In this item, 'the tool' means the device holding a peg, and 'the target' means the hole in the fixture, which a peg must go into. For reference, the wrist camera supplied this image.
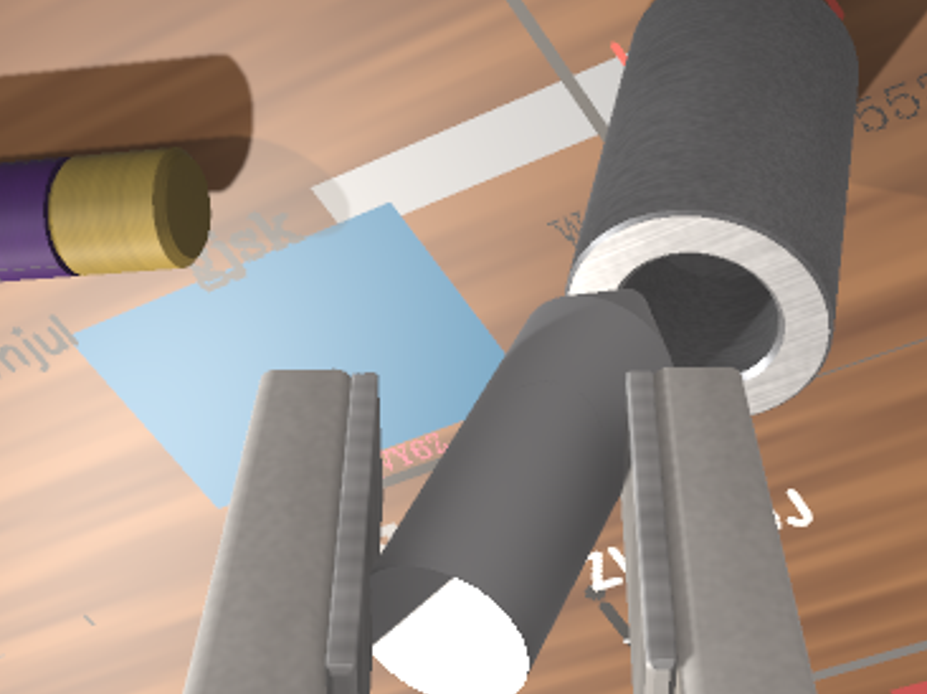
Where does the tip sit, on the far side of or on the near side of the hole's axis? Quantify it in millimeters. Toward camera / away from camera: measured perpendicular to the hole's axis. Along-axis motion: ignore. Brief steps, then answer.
Tip at [631, 302], hole at [697, 321]
Gap along the axis ≈ 10.1 mm
Pushed straight in, it lands at [648, 224]
Its miss has a component of 85.4 px to the near side
Scale that way ≈ 9.23 px/mm
Offset = 85.4 / 9.23 = 9.3 mm
Answer: near side, 9.3 mm
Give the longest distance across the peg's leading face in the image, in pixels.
34 px
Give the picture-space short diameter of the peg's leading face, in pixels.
25 px
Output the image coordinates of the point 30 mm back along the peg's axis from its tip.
[479, 567]
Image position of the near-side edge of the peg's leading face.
[633, 289]
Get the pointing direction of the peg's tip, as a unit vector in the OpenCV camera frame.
[0.34, -0.53, 0.78]
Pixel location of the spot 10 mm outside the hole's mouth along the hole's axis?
[682, 400]
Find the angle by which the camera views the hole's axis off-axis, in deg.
40°
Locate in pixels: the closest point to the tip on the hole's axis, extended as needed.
[682, 401]
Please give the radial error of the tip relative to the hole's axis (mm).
10.8 mm
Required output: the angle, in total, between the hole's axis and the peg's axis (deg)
12°
